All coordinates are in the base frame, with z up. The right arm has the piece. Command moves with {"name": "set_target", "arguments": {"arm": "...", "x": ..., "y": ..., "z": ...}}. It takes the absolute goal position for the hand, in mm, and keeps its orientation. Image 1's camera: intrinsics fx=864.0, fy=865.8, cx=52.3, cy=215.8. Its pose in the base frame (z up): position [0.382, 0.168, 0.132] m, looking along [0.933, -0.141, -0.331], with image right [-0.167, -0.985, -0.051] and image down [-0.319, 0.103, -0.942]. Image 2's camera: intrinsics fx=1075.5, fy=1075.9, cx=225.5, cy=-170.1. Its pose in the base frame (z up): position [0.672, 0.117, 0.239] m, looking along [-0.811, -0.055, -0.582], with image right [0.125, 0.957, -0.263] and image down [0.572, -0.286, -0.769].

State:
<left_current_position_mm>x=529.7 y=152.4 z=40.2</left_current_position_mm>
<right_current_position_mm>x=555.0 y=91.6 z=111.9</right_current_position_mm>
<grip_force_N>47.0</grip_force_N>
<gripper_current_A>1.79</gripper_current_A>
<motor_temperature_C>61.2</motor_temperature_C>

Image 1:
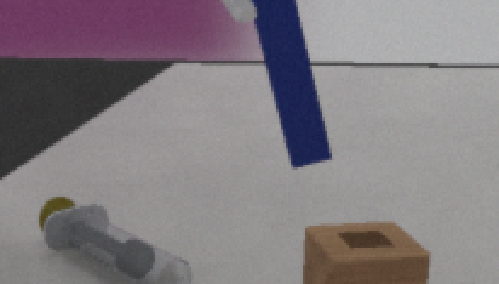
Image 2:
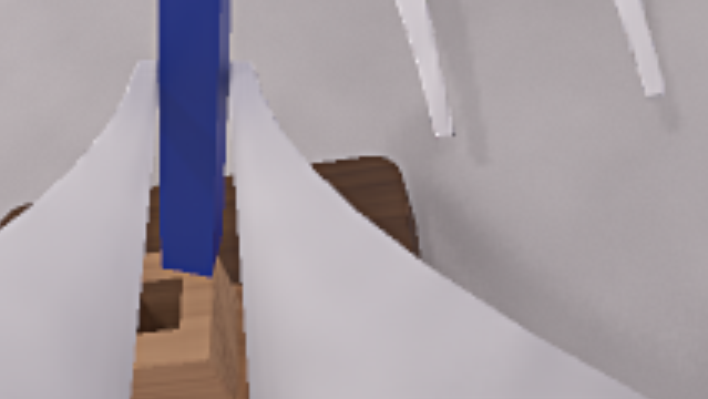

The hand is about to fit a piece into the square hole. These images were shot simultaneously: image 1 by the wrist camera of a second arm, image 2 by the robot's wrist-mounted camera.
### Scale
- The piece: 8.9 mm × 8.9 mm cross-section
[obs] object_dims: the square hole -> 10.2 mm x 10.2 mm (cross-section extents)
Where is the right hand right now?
x=555.0 y=91.6 z=111.9
